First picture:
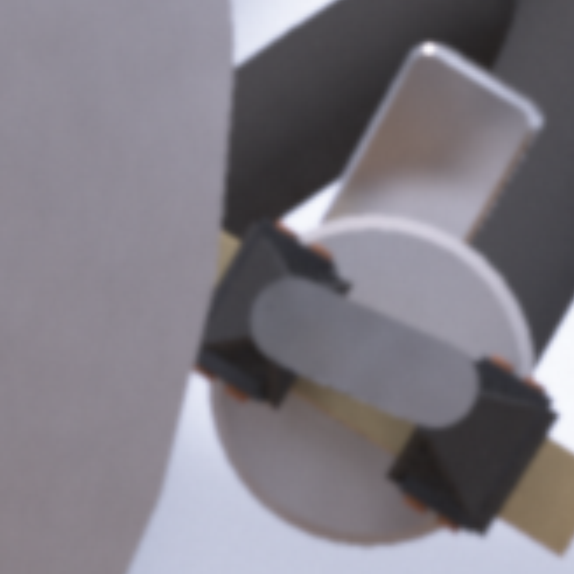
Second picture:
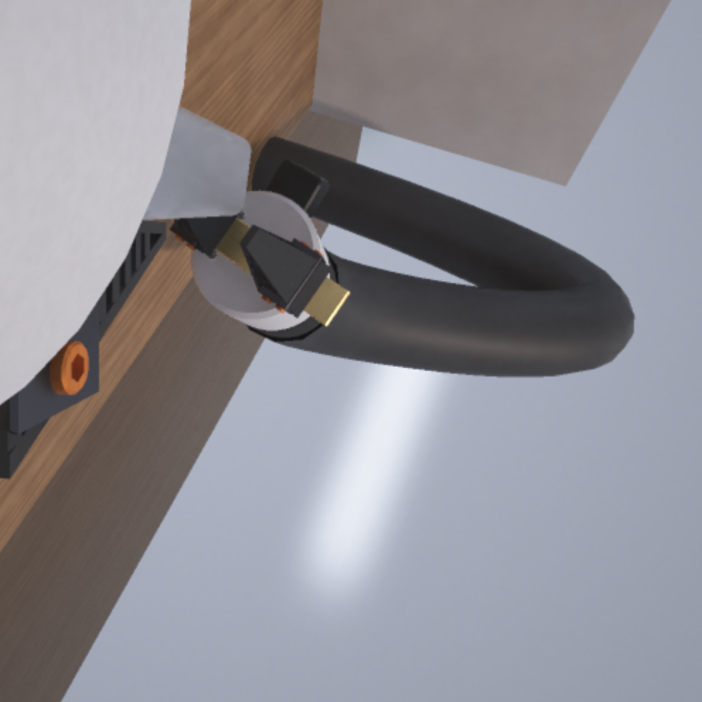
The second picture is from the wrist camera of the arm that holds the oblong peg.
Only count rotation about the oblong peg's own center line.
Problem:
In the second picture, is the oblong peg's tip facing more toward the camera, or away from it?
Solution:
Away
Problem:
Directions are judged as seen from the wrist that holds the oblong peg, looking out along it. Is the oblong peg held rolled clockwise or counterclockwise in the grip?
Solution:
Clockwise
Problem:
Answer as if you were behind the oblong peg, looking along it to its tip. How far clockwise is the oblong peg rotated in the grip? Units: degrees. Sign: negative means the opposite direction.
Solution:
+8
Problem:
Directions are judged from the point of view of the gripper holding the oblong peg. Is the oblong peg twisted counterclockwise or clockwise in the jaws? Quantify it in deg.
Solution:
8° clockwise
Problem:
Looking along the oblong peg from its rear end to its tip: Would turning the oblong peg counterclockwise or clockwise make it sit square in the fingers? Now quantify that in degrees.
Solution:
8° counterclockwise
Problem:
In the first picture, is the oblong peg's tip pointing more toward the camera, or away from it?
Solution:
Toward
